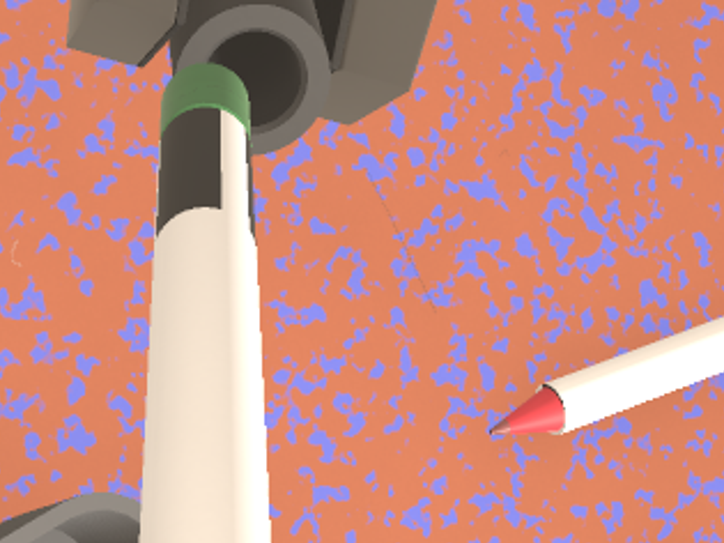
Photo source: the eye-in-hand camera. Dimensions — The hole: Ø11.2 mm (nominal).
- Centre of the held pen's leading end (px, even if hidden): (204, 103)
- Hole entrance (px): (252, 82)
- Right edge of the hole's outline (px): (301, 72)
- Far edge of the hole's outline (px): (259, 128)
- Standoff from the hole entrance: 5 mm
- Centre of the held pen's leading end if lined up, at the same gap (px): (256, 101)
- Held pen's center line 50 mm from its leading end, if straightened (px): (243, 366)

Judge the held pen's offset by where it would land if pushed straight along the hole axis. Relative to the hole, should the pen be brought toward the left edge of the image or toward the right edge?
It should be brought toward the right edge.

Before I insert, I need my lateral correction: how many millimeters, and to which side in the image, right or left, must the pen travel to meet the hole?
6 mm, right

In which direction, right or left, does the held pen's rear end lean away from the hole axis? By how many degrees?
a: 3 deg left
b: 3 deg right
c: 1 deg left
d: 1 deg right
a

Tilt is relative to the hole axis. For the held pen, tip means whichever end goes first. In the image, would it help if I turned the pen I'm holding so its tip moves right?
No

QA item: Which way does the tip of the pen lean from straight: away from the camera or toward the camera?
The tip leans 4° away from the camera.

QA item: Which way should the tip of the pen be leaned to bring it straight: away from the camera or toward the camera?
The tip should be leaned 4° toward the camera.
